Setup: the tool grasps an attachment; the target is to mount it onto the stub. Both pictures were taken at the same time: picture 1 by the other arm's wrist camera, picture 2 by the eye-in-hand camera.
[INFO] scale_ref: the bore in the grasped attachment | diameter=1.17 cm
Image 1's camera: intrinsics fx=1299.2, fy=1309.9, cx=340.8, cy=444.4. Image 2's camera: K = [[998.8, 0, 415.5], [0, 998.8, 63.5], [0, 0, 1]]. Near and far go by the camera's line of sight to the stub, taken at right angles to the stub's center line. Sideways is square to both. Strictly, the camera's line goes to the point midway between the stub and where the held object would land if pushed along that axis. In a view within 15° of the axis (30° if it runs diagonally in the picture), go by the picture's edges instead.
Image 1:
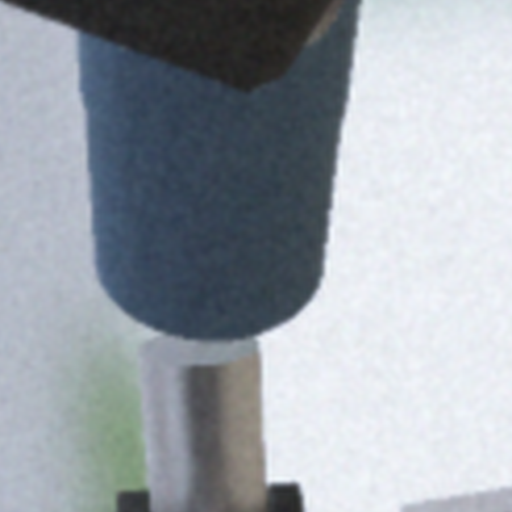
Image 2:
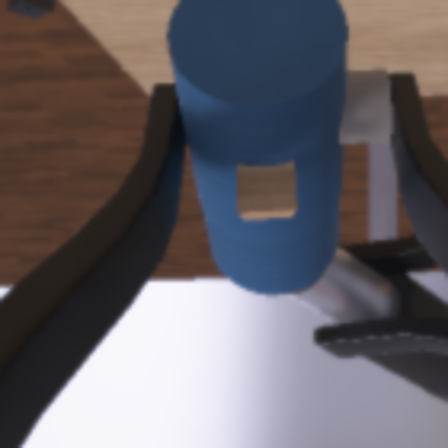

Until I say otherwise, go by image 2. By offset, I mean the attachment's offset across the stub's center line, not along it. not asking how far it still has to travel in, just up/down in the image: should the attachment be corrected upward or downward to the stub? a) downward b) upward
a
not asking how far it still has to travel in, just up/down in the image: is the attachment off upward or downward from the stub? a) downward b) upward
b
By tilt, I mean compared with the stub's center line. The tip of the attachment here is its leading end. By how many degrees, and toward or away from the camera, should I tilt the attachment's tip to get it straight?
23.5 degrees, toward the camera.
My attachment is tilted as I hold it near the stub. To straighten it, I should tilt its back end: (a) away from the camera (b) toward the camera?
a
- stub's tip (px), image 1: (199, 346)
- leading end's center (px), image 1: (210, 259)
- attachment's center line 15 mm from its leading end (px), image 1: (214, 121)
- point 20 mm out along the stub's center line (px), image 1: (184, 120)
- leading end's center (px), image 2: (275, 235)
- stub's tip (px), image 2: (299, 261)
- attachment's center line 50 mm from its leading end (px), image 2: (260, 52)
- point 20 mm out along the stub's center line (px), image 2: (229, 218)
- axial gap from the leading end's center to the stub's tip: 8.1 mm
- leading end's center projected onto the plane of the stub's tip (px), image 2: (301, 252)
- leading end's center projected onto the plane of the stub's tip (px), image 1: (215, 346)
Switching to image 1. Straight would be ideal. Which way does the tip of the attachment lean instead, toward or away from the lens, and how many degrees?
Away from the lens, 30.2°
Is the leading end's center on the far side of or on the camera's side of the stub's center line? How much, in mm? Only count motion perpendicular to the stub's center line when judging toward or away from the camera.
camera's side, 0.3 mm
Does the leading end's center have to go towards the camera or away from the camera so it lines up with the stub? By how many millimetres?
away, 0.3 mm
